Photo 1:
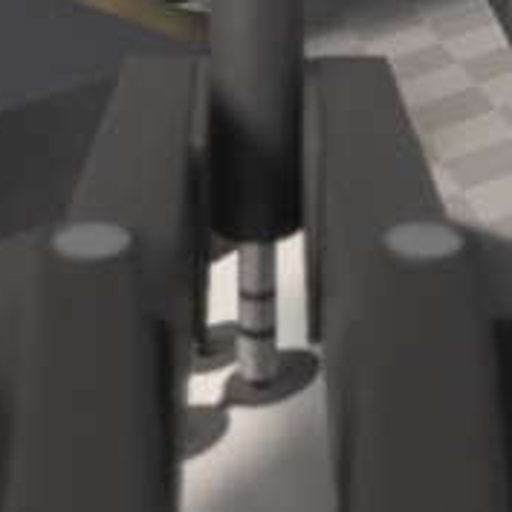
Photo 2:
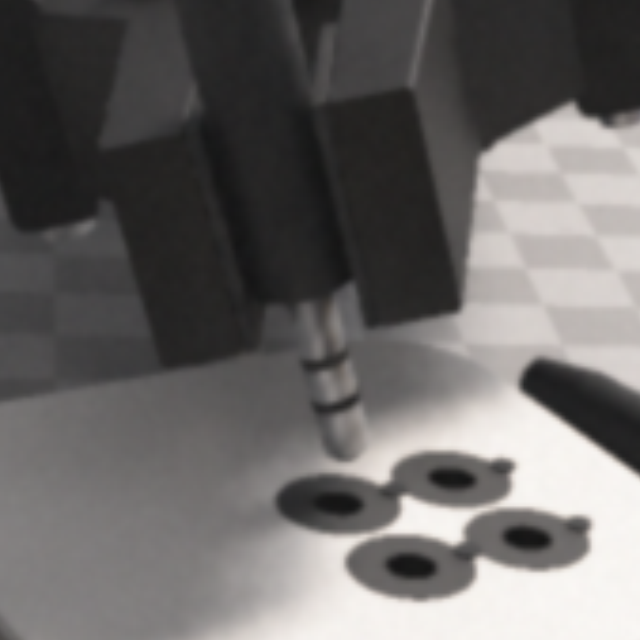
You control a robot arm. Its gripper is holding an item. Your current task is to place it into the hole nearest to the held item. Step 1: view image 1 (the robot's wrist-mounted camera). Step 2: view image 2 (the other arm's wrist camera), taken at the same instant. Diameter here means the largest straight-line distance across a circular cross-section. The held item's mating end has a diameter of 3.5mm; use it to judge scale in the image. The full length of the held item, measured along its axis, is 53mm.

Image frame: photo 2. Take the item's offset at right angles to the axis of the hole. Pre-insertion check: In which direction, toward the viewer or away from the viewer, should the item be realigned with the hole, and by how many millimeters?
Toward the viewer, 3.3 mm
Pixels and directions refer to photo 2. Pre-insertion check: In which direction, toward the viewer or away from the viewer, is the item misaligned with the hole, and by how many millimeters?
Away from the viewer, 3.3 mm
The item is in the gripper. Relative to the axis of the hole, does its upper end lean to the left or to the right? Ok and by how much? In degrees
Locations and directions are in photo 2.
17.2 degrees left
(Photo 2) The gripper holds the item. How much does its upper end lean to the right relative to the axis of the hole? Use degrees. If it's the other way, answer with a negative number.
-17.2
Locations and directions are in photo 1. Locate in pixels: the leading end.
(257, 374)
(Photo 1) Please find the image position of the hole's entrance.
(271, 377)
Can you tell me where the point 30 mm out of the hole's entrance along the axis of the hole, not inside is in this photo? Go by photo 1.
(164, 71)
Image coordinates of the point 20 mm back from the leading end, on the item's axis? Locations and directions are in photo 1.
(257, 158)
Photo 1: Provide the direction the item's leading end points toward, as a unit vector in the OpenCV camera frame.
[0.00, 0.94, 0.34]
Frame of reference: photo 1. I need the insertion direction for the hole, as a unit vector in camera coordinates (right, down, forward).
[0.30, 0.90, 0.33]
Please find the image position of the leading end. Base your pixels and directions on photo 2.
(349, 453)
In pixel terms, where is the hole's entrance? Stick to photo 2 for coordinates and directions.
(338, 504)
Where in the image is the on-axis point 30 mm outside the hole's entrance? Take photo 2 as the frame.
(370, 109)
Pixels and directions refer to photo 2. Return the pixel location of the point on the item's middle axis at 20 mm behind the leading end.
(284, 203)
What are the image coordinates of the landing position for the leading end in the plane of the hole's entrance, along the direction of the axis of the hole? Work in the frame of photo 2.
(347, 483)
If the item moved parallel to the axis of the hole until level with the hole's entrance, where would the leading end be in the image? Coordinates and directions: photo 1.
(266, 398)
